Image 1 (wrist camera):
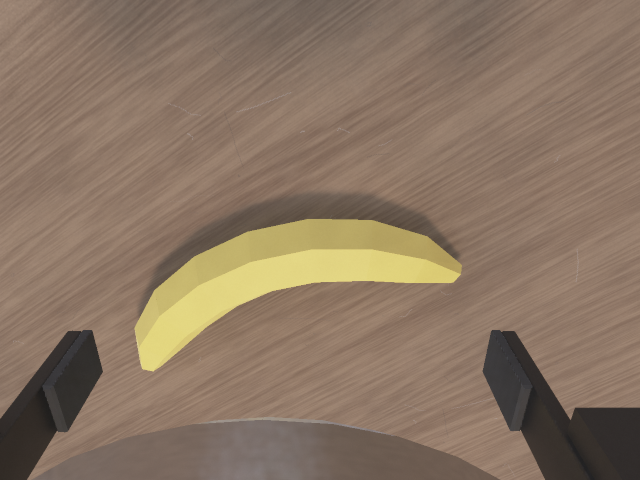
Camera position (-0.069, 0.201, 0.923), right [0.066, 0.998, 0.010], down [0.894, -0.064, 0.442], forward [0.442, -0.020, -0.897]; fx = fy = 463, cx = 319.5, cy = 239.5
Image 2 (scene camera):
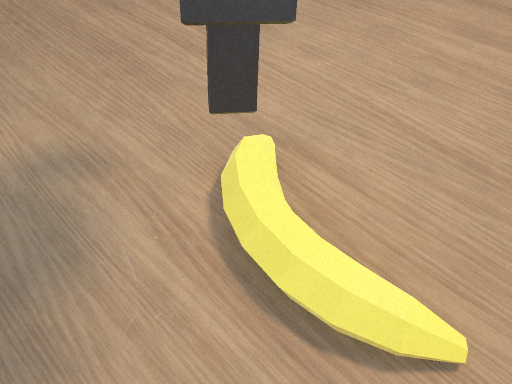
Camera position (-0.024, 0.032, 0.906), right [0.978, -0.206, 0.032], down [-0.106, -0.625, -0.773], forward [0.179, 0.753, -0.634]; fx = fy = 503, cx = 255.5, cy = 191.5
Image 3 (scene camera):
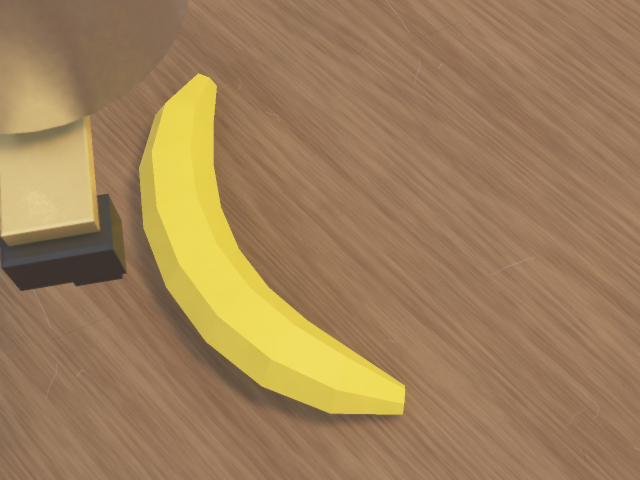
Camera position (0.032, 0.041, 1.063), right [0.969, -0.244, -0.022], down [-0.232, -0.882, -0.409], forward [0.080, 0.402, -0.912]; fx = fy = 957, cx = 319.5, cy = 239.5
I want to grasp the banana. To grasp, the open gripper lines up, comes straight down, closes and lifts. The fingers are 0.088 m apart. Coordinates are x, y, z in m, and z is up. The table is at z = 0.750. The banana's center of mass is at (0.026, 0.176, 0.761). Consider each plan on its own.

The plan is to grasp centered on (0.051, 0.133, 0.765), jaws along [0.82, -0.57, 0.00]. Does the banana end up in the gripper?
No.

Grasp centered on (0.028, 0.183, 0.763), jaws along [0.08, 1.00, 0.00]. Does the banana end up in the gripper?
No.
